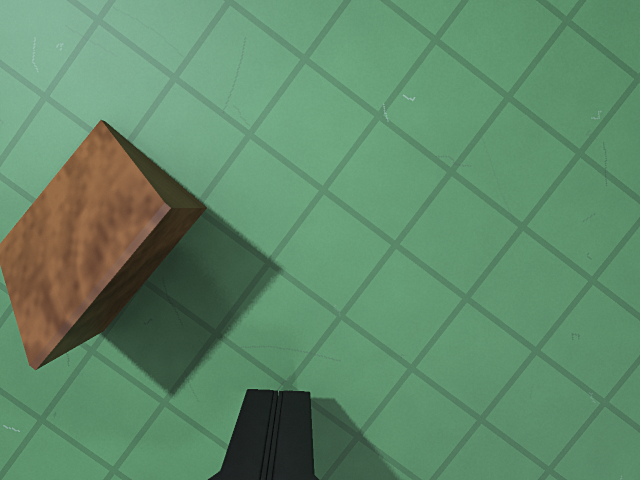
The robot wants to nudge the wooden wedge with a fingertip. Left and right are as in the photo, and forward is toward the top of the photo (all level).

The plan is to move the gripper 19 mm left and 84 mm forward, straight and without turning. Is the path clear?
No

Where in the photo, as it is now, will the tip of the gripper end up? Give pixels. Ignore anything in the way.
[212, 132]

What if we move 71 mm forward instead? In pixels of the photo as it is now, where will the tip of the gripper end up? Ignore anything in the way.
[276, 174]

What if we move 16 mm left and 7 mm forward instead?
[226, 382]
